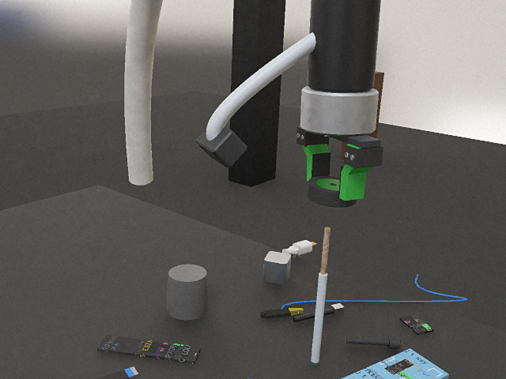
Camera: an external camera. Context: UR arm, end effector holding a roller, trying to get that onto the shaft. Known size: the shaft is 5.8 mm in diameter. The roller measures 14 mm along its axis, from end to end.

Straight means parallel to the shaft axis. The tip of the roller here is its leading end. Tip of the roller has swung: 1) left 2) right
1
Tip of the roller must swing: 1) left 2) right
2
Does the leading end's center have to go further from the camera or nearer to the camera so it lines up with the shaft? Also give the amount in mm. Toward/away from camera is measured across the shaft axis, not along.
Can't tell exactly from this view: somewhere between 2.0 mm nearer and 9.0 mm further. A closer look or another angle would help.
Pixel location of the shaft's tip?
[327, 227]
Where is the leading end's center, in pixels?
[331, 198]
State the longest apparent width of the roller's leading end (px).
50
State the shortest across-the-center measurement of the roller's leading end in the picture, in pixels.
17
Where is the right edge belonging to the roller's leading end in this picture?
[356, 201]
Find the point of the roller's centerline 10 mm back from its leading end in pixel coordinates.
[332, 188]
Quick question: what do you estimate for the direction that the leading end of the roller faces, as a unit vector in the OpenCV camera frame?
[-0.10, 0.93, 0.34]
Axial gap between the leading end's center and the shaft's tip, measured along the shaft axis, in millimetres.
31.1 mm
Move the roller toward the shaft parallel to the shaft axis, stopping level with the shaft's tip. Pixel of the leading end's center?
[328, 228]
